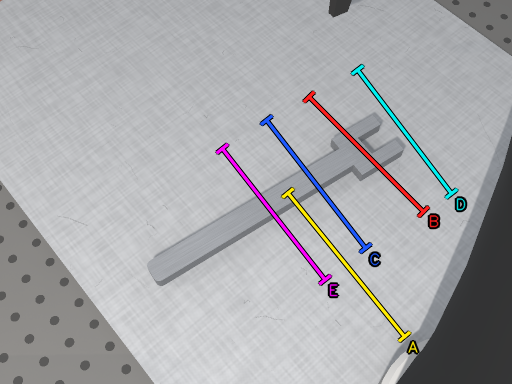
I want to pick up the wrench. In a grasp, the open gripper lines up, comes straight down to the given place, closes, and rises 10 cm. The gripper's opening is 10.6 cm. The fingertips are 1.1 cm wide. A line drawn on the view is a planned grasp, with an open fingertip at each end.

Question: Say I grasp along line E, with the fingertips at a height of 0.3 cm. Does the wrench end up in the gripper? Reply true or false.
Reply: true
